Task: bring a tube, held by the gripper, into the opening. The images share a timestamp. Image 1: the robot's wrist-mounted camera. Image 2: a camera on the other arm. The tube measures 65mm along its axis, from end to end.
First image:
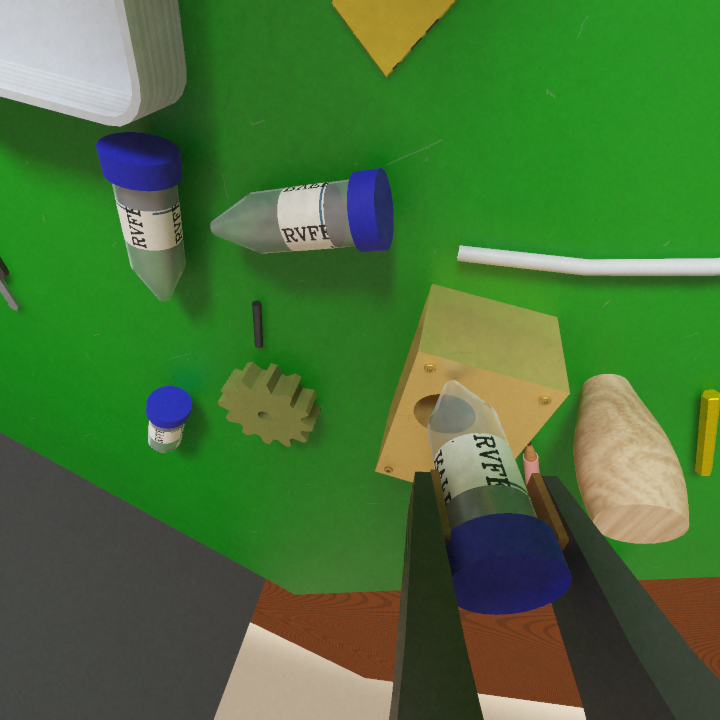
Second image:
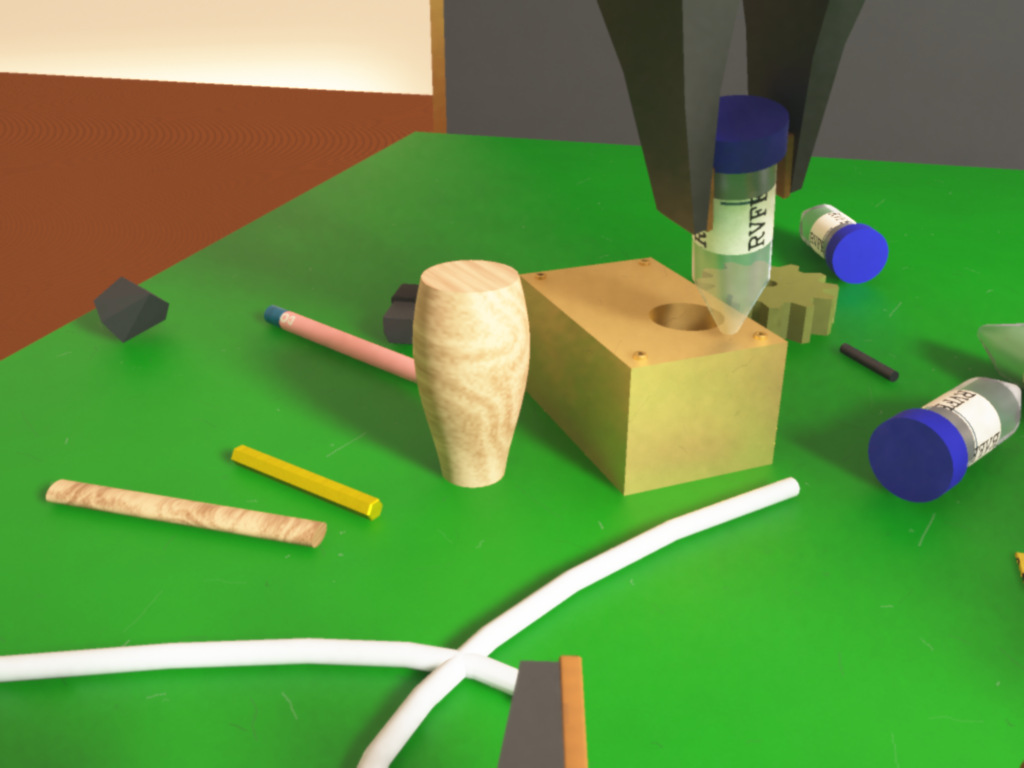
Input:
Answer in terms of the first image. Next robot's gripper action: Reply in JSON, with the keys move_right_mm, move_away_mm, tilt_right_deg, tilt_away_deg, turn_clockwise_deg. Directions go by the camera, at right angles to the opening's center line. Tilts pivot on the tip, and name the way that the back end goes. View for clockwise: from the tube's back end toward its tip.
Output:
{"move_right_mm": -1.5, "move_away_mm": 18.7, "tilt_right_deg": -14, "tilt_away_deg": 9, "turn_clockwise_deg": 0}
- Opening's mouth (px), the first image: (443, 414)
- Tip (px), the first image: (451, 386)
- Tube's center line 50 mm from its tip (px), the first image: (489, 521)
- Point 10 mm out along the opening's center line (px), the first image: (441, 436)
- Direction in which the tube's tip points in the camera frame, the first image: [0.01, -0.58, 0.82]
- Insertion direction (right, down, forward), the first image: [0.23, -0.68, 0.69]
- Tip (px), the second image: (728, 329)
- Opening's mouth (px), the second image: (686, 316)
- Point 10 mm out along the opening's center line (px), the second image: (689, 285)
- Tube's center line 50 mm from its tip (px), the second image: (734, 171)
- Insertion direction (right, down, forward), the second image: [0.00, 0.90, 0.43]
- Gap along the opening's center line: 2.7 mm
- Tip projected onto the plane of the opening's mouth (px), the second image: (727, 337)
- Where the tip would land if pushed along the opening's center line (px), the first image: (452, 380)
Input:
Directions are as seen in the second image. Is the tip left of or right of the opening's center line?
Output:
Right
